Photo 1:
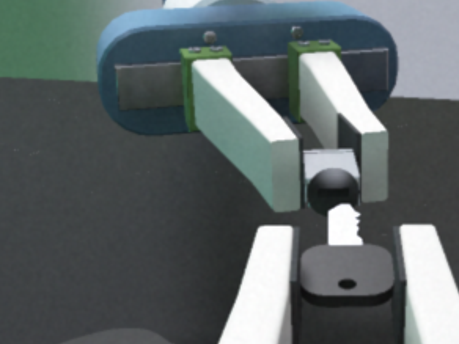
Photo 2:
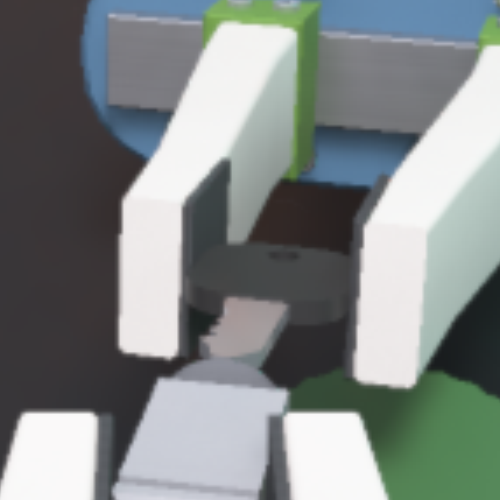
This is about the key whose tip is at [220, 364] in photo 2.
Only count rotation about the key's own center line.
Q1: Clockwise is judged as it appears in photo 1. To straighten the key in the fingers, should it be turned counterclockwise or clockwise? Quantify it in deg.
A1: 0°
